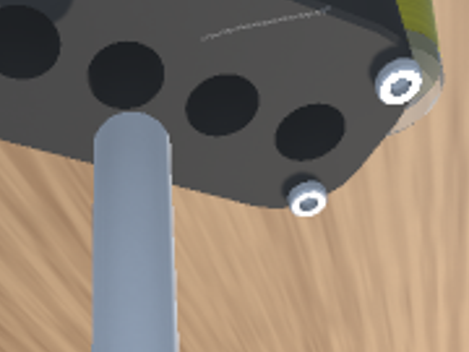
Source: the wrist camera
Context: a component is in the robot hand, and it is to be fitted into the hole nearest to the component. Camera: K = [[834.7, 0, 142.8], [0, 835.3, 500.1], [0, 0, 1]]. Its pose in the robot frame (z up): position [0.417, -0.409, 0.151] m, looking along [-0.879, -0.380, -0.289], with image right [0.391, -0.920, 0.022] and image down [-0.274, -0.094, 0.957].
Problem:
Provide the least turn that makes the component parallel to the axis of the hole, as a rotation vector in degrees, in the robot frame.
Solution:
[3, 1, 0]
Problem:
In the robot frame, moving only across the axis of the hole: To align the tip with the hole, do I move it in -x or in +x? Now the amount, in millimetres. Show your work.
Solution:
Move right ≈ 0.0 mm, along [0.44, -0.90, -0.06]
Move away from the camera ≈ -1.3 mm, along [-0.89, -0.44, 0.12]
x: 0.0 × 0.44 + -1.3 × -0.89 = 1.2 mm
So: +x, 1.2 mm
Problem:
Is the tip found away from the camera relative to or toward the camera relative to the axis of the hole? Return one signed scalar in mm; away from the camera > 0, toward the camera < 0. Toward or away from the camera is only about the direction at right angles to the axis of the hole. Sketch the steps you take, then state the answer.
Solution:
Tip at (131, 140), hole at (125, 76)
Gap along the axis ≈ 10.4 mm
Pushed straight in, it lands at (126, 84)
Its miss has a component of 8.0 px away from the camera
Scale that way ≈ 6.34 px/mm
Offset = 8.0 / 6.34 = 1.3 mm
So: 1.3
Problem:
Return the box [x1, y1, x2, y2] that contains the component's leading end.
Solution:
[97, 111, 165, 166]
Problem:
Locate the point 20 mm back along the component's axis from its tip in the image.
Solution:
(133, 260)
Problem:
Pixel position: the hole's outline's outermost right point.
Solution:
(164, 72)
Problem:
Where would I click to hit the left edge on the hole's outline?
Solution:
(87, 80)
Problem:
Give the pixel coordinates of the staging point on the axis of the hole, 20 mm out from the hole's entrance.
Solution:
(136, 187)
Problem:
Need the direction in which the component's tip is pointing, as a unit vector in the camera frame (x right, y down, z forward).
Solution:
[-0.02, -0.91, 0.41]
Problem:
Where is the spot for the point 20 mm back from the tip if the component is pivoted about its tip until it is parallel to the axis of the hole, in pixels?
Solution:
(143, 259)
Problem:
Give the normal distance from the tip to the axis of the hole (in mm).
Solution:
1.3 mm
